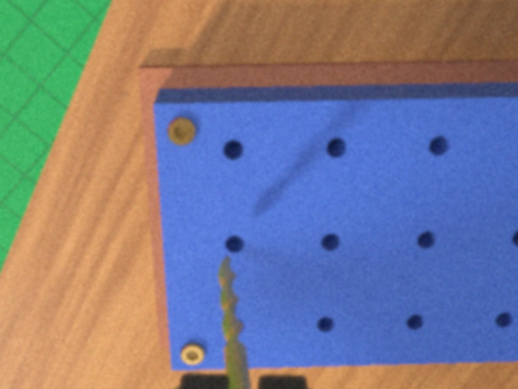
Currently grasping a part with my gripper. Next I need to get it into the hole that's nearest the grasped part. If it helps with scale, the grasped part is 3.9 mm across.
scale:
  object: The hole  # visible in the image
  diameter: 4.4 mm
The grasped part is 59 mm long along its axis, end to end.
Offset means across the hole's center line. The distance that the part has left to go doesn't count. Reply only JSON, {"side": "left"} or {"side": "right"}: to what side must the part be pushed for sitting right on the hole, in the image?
{"side": "right"}
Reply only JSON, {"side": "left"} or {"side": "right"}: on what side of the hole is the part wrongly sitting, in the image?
{"side": "left"}
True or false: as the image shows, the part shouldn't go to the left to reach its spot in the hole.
True
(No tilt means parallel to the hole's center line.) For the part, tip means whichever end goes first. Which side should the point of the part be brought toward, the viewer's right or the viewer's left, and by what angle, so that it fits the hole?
The viewer's right, 2°
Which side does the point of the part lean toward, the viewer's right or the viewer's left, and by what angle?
The viewer's left, 2°
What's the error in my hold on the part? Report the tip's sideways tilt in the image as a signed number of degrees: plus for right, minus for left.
-2°
